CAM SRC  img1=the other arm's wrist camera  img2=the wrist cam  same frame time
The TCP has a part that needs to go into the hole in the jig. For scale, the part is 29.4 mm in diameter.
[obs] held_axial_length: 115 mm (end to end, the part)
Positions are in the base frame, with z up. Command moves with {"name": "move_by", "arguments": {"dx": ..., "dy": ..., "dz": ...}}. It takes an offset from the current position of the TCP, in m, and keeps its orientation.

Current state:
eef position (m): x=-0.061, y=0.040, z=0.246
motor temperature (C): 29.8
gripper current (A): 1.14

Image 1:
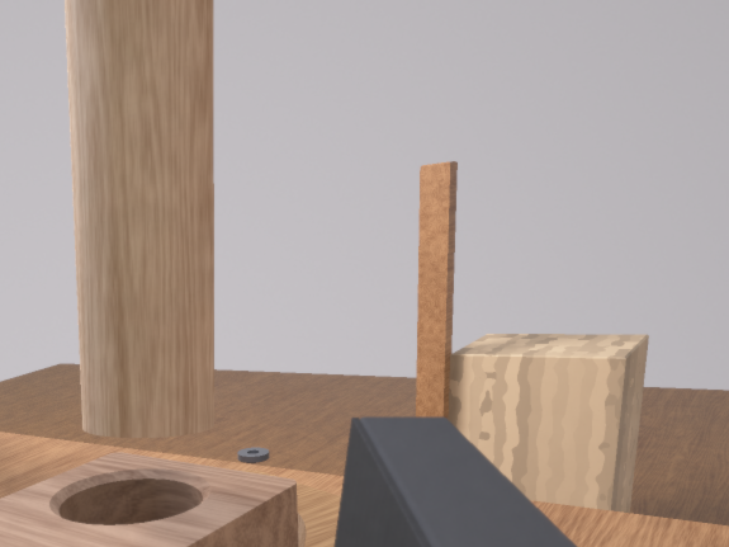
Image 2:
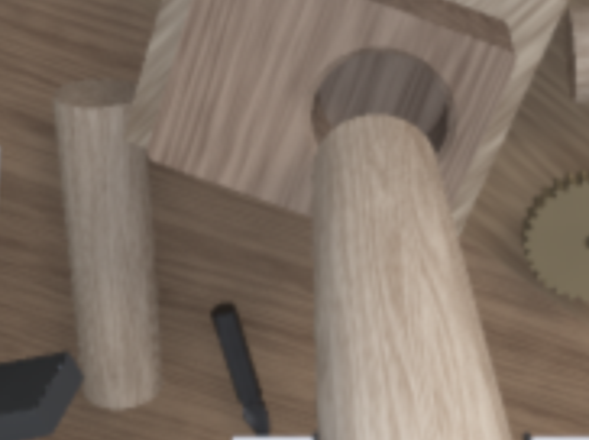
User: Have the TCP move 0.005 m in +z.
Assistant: {"name": "move_by", "arguments": {"dx": 0.000, "dy": 0.000, "dz": 0.005}}
